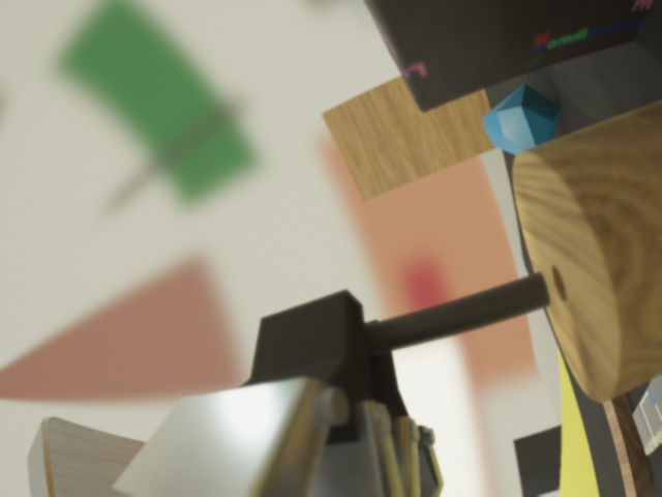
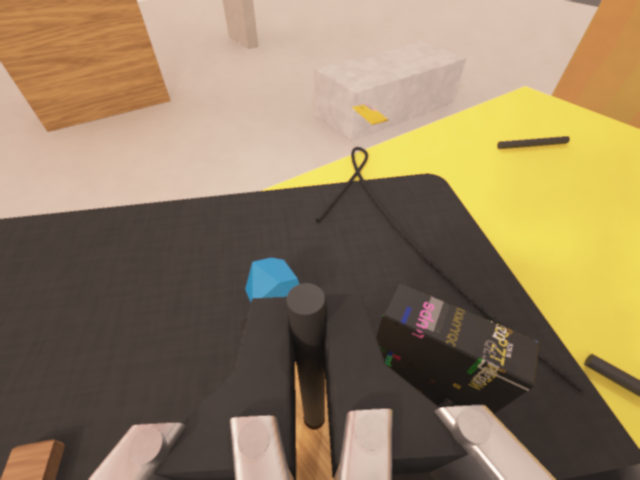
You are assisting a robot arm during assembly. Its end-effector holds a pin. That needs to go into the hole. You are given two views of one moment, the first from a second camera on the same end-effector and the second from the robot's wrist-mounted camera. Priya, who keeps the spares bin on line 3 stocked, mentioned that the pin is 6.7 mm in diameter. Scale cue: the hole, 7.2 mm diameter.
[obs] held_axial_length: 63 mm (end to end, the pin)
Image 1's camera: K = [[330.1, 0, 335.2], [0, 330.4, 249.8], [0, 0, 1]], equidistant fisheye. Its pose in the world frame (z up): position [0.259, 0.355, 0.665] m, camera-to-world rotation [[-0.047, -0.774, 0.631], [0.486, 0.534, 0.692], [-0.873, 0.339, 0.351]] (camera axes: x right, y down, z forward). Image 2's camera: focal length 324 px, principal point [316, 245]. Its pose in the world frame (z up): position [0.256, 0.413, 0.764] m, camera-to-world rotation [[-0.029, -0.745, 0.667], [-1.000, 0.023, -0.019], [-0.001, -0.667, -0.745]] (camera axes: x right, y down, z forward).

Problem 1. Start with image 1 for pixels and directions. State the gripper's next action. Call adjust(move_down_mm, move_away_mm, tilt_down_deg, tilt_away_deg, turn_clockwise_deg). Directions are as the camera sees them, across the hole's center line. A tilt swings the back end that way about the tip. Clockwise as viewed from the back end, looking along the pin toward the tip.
adjust(0.1, 0.0, 2, -2, 0)
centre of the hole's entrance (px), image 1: [559, 283]
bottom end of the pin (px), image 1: [544, 288]
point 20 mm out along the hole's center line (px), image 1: [461, 319]
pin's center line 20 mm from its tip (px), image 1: [445, 320]
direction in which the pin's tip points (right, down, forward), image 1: [0.87, -0.32, -0.39]
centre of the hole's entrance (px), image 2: [314, 417]
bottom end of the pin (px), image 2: [314, 414]
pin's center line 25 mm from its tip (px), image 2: [311, 383]
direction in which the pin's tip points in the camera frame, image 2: [0.02, 0.70, 0.72]
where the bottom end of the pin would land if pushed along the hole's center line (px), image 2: [314, 417]
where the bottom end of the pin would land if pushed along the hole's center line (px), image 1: [558, 283]
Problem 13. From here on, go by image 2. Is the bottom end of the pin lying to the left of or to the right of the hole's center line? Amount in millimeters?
0.0 mm
